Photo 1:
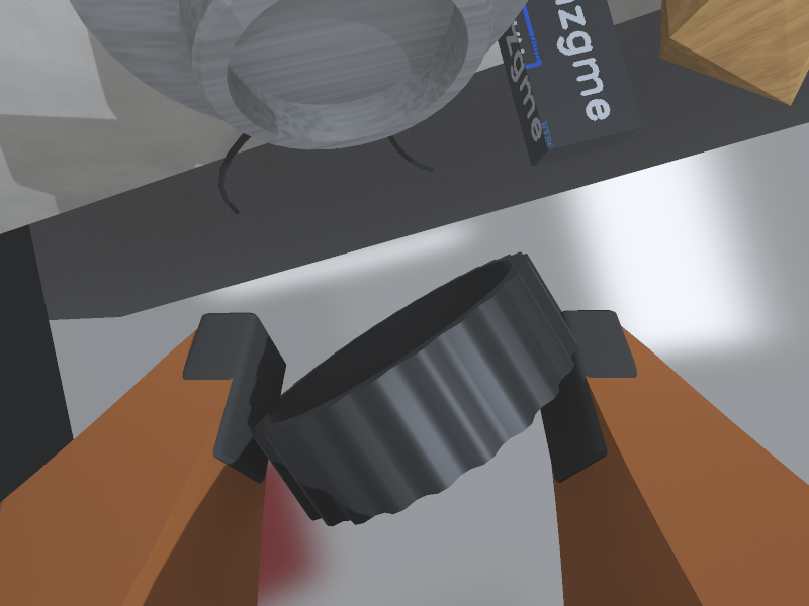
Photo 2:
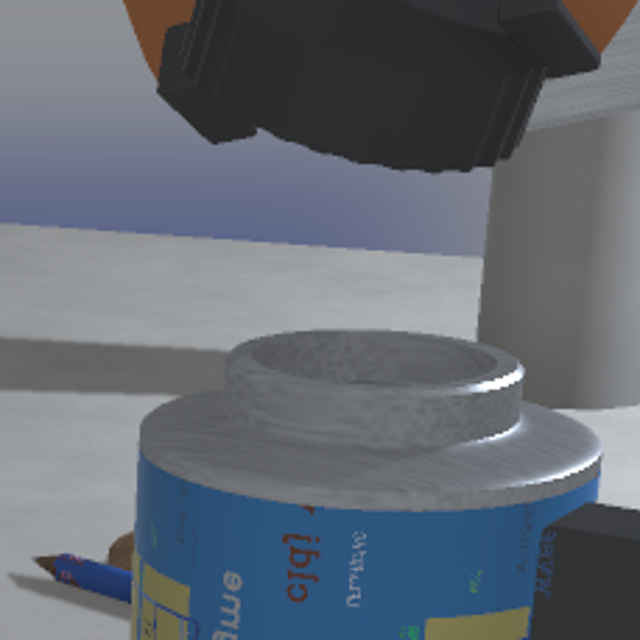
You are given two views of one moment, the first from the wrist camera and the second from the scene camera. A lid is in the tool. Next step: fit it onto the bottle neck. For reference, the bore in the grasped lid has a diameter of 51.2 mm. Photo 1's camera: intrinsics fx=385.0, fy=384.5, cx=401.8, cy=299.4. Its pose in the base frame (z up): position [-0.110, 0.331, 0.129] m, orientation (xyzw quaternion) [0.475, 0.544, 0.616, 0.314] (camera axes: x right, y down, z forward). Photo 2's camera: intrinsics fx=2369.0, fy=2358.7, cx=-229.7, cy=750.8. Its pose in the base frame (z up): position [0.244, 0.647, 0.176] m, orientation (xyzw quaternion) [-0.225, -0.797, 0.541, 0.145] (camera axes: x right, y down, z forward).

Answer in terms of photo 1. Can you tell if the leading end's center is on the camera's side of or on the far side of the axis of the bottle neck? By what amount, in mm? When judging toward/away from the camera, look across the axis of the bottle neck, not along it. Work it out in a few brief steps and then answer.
Photo 1: leading end at (388, 333), bottle neck at (353, 81)
Photo 2: leading end at (349, 94), bottle neck at (372, 357)
Let g be the gap along the axis, d the offset away from photo 1's camera, and s the offset to the right in photo 1
s ≈ -4.8 mm
In photo 1 it looks 40.8 mm out along the axis: 0.84 g + 0.54 d + 0.02 s = 40.8
In photo 2 it looks 42.3 mm out along the axis: 0.98 g - 0.19 d - 0.09 s = 42.3
Solving: g = 44.1 mm, d = 7.1 mm
Final answer: Far side, 7.1 mm

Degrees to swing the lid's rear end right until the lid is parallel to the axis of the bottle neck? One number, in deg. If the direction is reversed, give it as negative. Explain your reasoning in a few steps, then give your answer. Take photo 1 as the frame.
Leading end at (388, 333)
10 mm back along its center line: (417, 377)
If it were straight, that would be at (401, 385)
The difference has a component of 16.9 px right
At about 5.35 px/mm, that's 16.9 / 5.35 = 3.2 mm
Its rear end leans asin(3.2 / 10) = 19° that way, so its leading end points left
Final answer: -19

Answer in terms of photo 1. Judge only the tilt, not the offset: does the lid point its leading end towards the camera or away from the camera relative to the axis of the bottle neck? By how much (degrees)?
Towards, 7°

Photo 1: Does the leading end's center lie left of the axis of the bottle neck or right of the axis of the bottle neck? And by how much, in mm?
Left, 4.8 mm
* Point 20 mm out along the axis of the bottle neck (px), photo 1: (380, 191)
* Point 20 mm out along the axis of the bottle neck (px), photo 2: (382, 240)
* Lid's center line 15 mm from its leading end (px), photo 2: (379, 5)
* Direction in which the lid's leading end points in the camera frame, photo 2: [-0.17, 0.77, 0.61]
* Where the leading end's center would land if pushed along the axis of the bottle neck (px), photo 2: (329, 361)
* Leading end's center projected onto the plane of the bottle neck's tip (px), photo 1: (333, 109)

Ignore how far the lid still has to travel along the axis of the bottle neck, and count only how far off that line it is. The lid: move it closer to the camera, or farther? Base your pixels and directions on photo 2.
Farther
